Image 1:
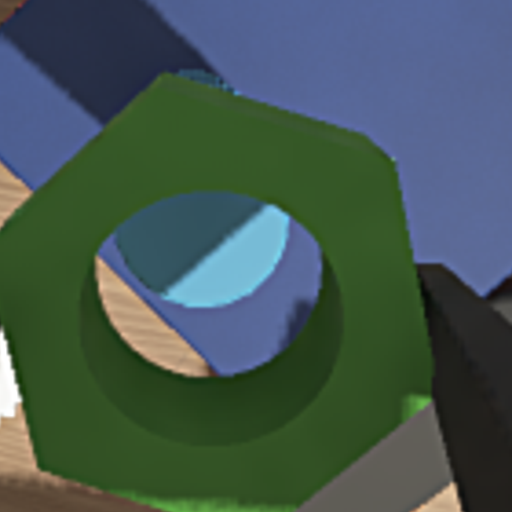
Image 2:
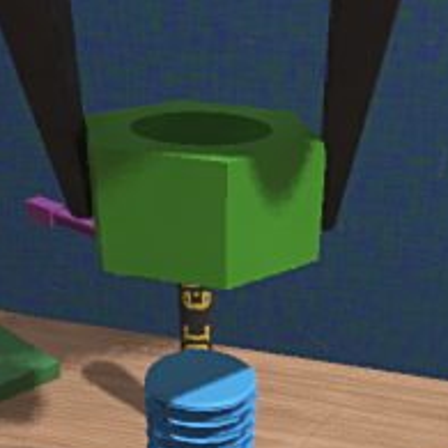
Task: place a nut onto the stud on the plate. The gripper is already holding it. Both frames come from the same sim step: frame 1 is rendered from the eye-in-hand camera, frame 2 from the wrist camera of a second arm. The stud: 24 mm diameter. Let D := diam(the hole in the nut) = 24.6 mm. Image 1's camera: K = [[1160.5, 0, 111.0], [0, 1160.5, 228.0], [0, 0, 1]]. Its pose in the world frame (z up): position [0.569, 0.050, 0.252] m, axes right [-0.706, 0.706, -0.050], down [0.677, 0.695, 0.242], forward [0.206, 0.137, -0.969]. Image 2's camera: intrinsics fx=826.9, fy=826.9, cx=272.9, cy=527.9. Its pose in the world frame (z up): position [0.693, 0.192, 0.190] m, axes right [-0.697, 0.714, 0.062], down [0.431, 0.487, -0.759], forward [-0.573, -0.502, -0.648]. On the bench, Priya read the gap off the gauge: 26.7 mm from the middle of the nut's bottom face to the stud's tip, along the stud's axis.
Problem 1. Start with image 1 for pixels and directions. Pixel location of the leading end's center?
(208, 269)
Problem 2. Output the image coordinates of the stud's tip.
(201, 224)
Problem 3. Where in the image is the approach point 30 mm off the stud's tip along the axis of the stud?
(208, 291)
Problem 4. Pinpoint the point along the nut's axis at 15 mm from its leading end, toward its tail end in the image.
(209, 306)
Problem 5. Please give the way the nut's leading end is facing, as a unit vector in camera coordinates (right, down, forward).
[0.07, -0.20, 0.98]
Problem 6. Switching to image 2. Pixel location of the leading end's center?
(202, 245)
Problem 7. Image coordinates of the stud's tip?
(201, 374)
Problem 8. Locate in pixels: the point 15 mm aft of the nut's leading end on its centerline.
(201, 160)
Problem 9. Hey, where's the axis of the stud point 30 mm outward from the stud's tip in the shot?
(202, 231)
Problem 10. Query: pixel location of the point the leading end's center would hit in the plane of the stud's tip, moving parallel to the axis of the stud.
(202, 371)
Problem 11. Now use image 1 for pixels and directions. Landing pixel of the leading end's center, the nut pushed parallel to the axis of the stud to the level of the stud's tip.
(202, 213)
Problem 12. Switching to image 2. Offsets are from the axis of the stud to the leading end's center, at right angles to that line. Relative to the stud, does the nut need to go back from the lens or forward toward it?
Forward toward the lens, 1.5 mm.
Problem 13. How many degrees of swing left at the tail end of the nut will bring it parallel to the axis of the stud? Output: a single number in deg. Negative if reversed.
-1
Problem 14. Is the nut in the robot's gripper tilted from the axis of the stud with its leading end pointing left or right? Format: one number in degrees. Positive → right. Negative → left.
1
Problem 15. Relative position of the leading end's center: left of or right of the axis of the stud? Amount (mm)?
0.2 mm right
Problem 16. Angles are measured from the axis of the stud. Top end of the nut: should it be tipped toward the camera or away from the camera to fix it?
toward
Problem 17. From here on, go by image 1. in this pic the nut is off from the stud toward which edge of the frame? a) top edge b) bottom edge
a
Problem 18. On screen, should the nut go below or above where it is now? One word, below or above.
below
